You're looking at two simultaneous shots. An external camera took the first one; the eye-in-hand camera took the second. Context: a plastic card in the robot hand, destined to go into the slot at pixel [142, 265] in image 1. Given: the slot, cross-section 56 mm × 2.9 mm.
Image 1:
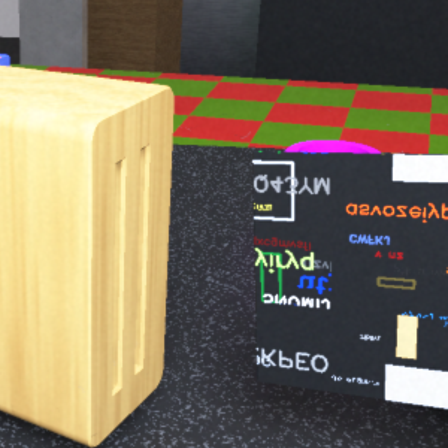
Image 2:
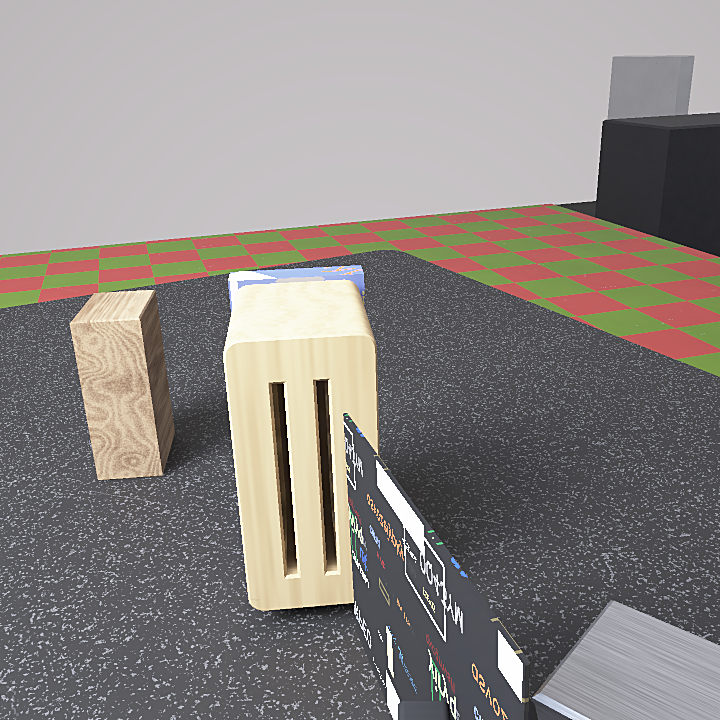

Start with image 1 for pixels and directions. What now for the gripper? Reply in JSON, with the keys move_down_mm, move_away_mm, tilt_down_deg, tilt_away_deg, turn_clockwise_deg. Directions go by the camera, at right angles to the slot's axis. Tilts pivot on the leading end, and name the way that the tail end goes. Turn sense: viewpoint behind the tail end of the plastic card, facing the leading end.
{"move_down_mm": 4.7, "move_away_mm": -2.3, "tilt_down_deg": 9, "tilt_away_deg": -6, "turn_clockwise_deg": 0}
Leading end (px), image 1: (255, 271)
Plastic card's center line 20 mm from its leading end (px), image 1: (355, 279)
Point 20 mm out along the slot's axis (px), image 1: (224, 286)
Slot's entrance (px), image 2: (327, 482)
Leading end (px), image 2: (351, 525)
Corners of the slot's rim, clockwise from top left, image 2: (316, 382), (328, 381), (337, 572), (327, 573)
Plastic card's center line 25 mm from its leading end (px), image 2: (382, 584)
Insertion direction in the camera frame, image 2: [-0.10, -0.37, 0.93]
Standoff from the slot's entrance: 25 mm
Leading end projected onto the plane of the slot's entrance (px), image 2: (343, 470)
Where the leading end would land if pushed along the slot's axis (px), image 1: (151, 246)
